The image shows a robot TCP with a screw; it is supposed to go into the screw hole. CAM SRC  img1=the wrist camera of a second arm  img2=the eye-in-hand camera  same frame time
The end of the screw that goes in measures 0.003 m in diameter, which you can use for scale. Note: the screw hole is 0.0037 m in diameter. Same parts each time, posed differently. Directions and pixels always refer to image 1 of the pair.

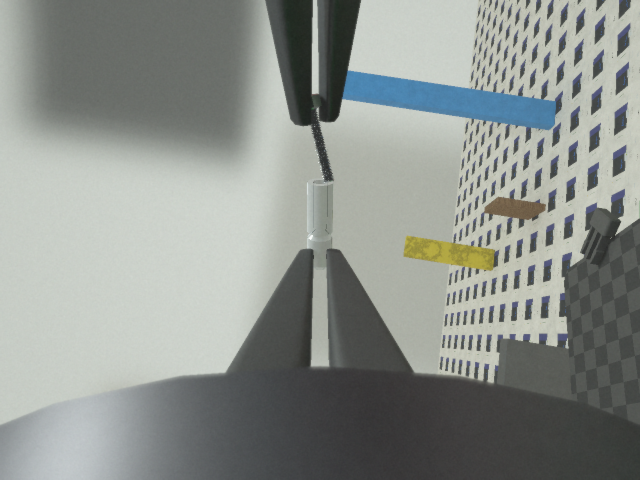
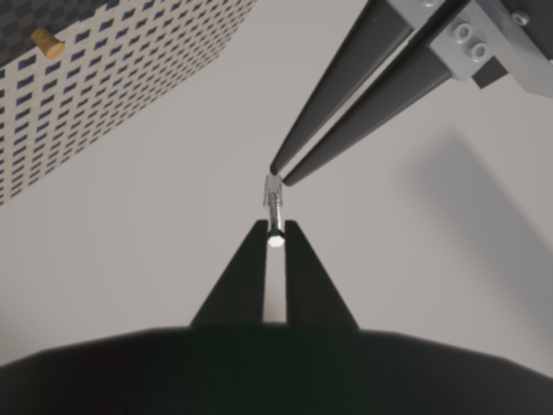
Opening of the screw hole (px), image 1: (320, 182)

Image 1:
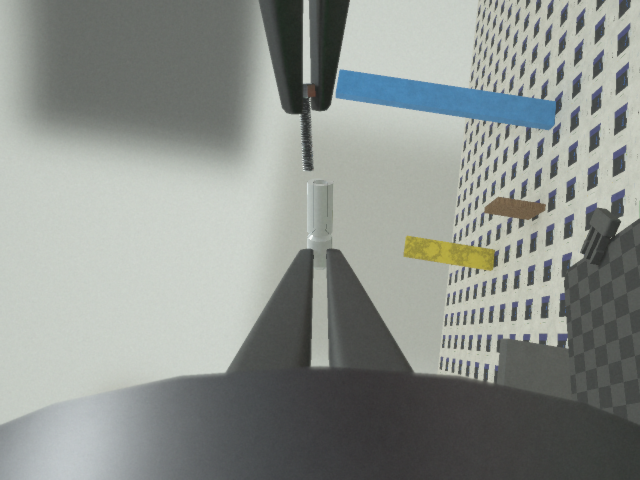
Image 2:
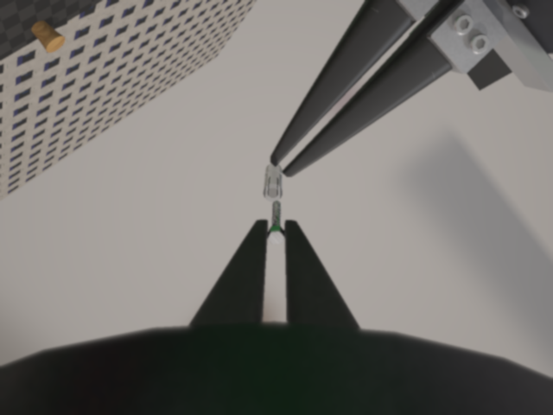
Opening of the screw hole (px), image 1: (320, 182)

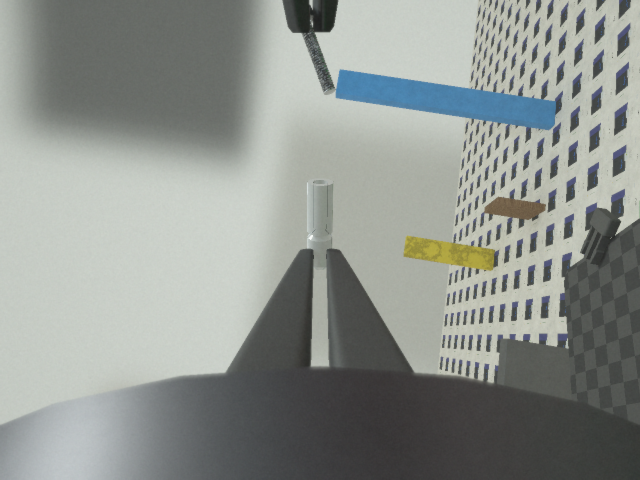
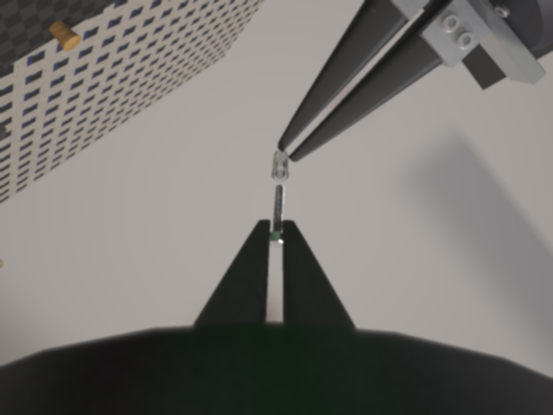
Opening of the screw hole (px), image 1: (320, 182)
